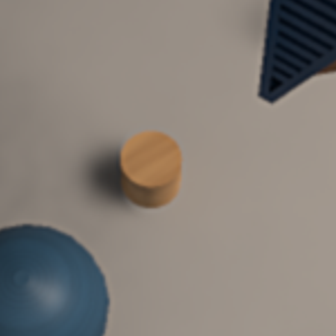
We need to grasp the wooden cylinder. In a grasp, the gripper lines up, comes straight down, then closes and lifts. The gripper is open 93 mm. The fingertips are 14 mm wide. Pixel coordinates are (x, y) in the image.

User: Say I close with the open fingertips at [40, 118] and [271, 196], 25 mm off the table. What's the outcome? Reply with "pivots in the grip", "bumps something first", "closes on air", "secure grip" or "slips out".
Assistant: closes on air
